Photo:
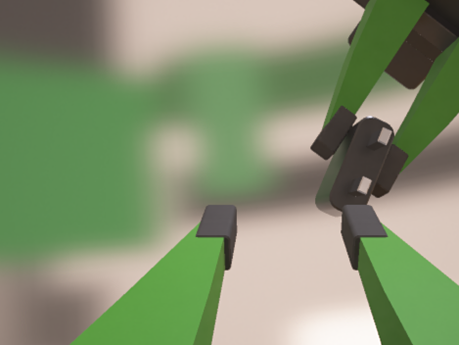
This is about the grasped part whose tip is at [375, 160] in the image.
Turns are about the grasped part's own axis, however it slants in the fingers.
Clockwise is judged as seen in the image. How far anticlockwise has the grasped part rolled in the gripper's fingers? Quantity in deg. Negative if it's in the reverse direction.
+12
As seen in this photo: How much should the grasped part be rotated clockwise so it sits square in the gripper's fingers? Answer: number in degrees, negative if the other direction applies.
+12
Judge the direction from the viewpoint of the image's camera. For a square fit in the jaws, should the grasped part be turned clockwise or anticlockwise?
clockwise
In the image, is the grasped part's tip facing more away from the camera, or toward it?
toward
